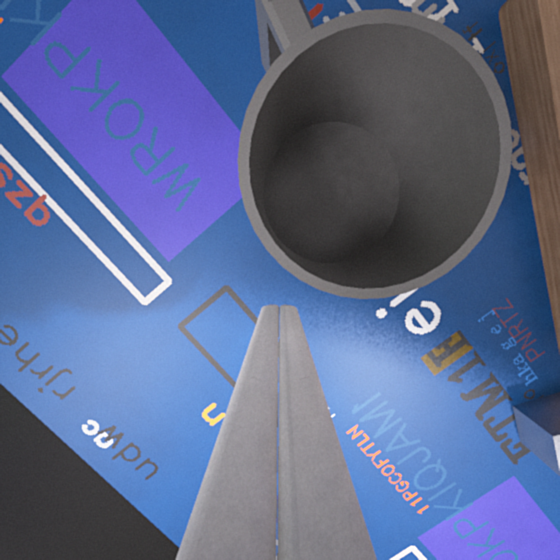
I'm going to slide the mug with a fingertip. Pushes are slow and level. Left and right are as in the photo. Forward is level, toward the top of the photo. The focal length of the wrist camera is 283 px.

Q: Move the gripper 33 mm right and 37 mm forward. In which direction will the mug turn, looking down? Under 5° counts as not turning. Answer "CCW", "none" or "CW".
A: CCW

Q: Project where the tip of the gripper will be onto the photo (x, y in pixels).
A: (365, 219)
